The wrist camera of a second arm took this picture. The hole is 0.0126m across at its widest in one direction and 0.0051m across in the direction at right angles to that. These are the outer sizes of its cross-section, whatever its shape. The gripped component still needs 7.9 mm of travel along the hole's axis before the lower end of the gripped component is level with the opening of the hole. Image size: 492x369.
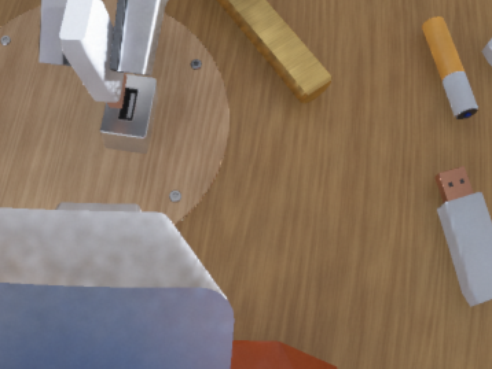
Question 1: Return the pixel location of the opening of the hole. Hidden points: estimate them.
[128, 104]
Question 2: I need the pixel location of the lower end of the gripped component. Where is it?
[118, 92]
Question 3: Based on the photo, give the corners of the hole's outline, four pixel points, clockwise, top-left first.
[124, 87], [138, 89], [132, 121], [118, 119]
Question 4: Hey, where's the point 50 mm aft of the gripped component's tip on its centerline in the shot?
[78, 19]
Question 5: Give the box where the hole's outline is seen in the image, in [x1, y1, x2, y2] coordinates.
[118, 87, 138, 121]
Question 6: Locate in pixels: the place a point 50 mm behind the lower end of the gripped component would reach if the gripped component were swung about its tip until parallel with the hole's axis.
[103, 9]
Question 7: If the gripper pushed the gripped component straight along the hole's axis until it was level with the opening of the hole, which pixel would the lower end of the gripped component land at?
[120, 102]
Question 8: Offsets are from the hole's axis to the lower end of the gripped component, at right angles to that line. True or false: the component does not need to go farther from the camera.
True
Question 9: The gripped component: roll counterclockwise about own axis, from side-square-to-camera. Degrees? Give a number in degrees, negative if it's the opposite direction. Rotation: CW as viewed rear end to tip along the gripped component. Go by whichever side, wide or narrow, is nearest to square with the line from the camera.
-36
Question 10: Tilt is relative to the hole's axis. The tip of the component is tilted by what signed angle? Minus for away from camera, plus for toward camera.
-2°
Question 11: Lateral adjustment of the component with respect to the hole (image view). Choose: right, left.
Right
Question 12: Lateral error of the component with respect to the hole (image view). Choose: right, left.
Left
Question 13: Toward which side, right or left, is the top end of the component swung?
left
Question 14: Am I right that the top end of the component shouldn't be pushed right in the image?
No
